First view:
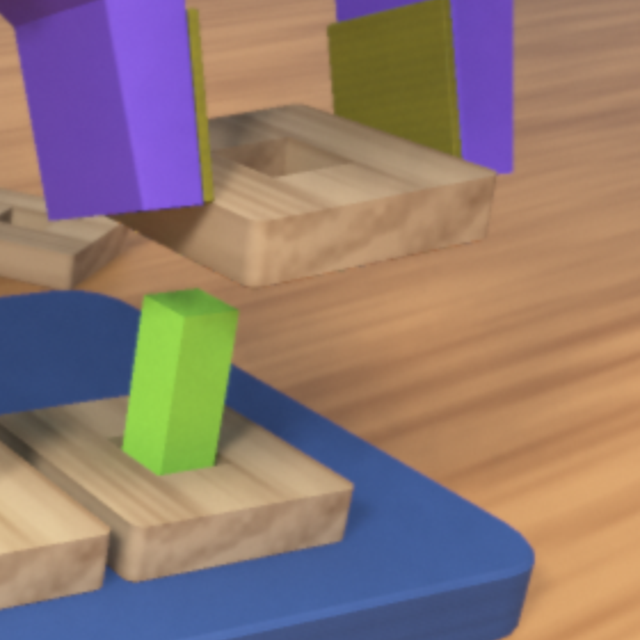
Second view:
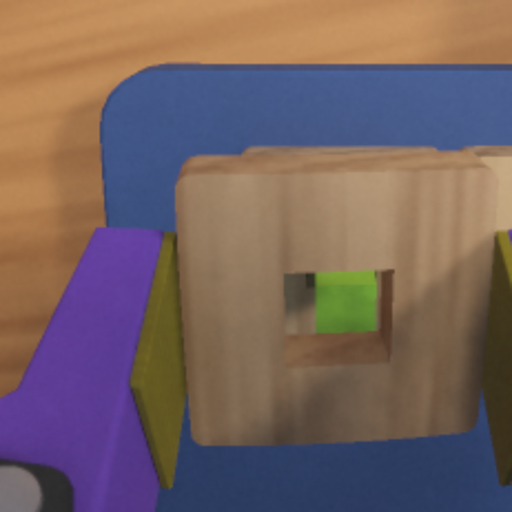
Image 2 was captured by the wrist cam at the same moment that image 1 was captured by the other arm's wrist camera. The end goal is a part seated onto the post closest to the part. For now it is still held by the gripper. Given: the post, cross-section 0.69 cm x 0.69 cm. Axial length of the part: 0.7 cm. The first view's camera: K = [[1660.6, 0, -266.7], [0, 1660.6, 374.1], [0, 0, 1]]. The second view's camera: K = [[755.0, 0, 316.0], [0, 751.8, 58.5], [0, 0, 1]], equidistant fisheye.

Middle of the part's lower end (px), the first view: [274, 220]
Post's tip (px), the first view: [191, 302]
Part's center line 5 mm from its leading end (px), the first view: [279, 171]
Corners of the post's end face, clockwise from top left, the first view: [144, 294], [197, 288], [239, 310], [184, 317]
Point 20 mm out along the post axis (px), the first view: [220, 116]
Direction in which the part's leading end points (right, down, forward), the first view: [0.04, 0.91, 0.42]
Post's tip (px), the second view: [345, 311]
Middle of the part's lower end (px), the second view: [331, 290]
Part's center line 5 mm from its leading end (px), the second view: [337, 312]
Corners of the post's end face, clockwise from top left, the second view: [315, 285], [376, 284], [374, 337], [315, 337]
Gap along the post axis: 1.14 cm
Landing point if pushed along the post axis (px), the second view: [330, 248]
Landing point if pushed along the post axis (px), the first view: [255, 327]

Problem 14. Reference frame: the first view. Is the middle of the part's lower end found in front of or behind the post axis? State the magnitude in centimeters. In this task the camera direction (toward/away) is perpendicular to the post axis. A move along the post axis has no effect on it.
In front, 0.49 cm

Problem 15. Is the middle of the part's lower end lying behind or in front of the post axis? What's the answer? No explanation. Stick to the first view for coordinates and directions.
In front

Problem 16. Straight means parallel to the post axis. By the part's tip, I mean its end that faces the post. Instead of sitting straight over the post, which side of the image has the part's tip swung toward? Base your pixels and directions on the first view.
Right

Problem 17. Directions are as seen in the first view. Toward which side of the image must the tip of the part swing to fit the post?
Left

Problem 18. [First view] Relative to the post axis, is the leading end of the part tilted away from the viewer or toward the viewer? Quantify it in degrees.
Away, 3 degrees

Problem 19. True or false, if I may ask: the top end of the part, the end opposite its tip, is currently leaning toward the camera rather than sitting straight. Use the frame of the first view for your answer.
True

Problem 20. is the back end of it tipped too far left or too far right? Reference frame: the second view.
right

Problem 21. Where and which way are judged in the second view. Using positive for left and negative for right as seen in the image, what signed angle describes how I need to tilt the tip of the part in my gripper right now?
-5°

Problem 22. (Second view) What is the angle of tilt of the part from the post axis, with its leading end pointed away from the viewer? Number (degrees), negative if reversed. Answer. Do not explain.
-1
